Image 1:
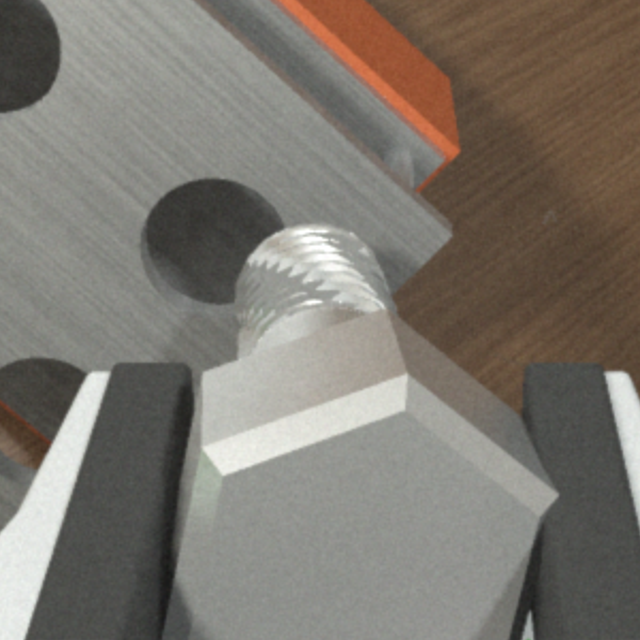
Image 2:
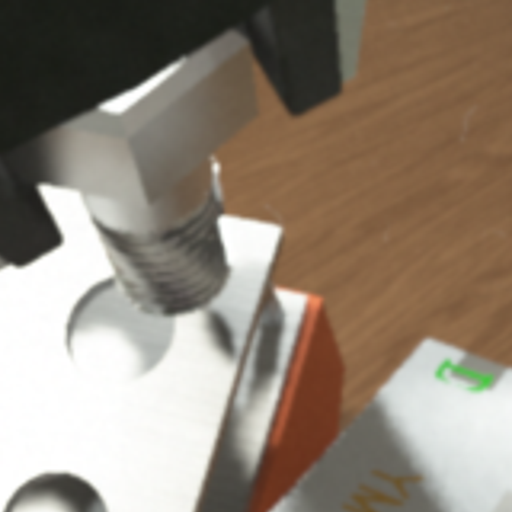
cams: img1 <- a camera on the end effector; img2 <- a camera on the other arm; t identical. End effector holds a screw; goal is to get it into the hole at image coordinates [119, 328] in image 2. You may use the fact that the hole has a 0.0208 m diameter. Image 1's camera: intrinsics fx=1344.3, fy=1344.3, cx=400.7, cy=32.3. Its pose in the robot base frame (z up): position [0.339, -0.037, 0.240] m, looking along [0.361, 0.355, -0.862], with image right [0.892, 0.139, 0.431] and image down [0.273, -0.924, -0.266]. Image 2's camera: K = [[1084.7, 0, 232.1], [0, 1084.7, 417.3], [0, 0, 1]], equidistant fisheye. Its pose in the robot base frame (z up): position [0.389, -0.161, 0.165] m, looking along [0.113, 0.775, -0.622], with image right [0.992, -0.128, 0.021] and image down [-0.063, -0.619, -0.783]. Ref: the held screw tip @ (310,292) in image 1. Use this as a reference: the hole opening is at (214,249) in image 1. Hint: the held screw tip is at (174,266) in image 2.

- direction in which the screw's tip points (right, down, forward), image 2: [0.09, 0.34, 0.94]
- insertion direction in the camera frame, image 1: [0.00, -0.22, 0.98]
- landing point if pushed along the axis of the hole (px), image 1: (316,256)
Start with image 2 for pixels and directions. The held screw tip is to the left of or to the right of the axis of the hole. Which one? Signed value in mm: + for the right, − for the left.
+13
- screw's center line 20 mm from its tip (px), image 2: (155,203)
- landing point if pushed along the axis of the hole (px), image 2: (192,293)
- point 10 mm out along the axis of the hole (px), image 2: (101,308)
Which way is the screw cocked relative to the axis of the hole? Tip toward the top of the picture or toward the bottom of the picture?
down
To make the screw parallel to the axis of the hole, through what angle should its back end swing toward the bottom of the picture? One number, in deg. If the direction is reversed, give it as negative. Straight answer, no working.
+5
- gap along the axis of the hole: 13 mm
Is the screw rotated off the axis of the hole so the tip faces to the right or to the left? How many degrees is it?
6° left
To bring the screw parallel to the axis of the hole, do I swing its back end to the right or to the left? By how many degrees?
6° left
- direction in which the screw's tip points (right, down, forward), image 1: [-0.14, -0.19, 0.97]
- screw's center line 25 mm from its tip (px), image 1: (326,377)
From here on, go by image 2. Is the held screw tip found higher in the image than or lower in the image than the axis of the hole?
higher
